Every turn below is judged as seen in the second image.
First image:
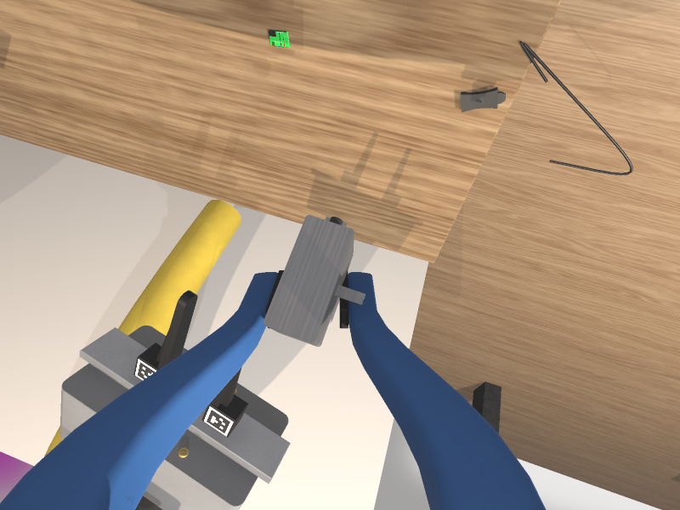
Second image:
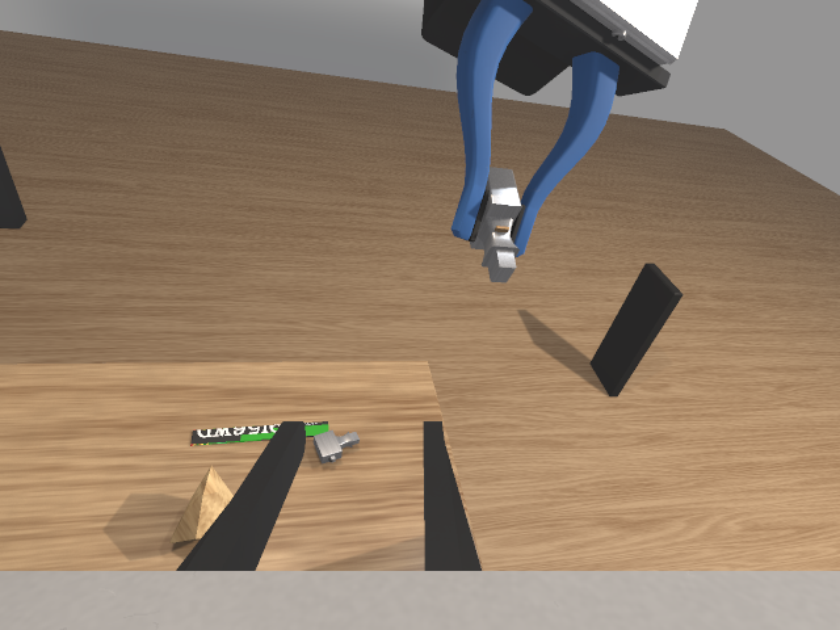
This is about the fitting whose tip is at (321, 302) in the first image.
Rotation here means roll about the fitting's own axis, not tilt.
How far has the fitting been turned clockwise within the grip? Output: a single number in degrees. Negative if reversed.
-19.1
